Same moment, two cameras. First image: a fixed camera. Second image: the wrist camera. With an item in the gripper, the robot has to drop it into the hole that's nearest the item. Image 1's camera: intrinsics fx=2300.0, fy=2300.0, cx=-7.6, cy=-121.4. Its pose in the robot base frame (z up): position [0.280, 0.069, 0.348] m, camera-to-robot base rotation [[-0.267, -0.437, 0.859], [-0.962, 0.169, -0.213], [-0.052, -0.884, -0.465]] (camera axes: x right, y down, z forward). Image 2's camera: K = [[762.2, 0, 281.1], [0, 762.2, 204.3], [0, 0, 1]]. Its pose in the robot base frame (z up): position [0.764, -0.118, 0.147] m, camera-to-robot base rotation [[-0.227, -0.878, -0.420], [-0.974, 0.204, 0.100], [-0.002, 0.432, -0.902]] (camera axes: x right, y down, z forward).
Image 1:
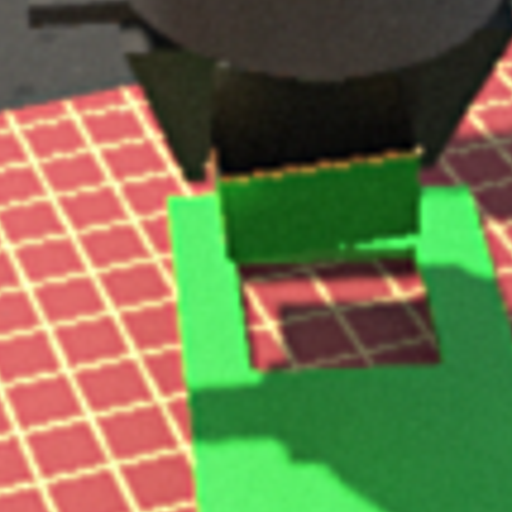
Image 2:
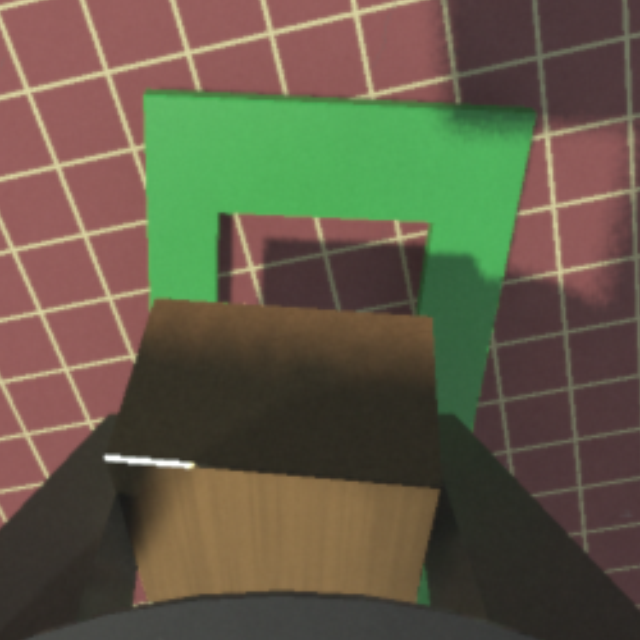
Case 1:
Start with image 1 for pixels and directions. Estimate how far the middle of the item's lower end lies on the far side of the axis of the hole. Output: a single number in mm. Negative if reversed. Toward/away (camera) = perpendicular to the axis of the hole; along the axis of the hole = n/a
+4.1
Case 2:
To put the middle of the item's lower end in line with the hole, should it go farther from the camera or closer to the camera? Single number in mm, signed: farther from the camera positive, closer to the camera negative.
-4.1
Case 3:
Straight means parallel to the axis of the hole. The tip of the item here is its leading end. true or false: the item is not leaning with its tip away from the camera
false
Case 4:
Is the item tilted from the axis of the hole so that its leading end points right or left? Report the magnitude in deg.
3° right
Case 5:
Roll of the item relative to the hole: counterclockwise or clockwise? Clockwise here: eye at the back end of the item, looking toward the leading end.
counterclockwise
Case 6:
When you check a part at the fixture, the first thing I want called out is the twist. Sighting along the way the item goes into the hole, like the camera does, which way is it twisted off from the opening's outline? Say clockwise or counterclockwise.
counterclockwise
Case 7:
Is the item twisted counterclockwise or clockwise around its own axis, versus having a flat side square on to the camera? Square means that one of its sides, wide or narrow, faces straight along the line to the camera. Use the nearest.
counterclockwise
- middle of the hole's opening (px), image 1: [335, 306]
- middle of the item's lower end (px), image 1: [307, 176]
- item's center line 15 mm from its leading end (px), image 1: [304, 132]
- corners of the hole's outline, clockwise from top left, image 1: [232, 251], [416, 245], [446, 364], [249, 371]
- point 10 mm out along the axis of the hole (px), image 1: [336, 271]
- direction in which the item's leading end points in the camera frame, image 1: [0.14, 0.73, 0.67]
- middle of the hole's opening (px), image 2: [318, 308]
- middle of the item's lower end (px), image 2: [291, 390]
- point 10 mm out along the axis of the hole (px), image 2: [320, 336]
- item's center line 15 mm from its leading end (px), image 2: [282, 469]
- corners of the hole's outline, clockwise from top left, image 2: [217, 212], [433, 222], [407, 394], [214, 386]
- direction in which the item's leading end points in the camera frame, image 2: [0.10, -0.64, 0.76]
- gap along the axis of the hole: 33.4 mm
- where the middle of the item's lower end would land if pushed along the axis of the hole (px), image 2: [290, 288]
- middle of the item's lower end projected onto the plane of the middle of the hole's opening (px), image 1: [306, 293]
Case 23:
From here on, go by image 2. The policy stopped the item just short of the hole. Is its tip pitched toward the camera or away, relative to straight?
Its tip is pitched toward the camera.
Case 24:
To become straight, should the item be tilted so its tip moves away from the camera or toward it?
It should be tilted so its tip moves away from the camera.
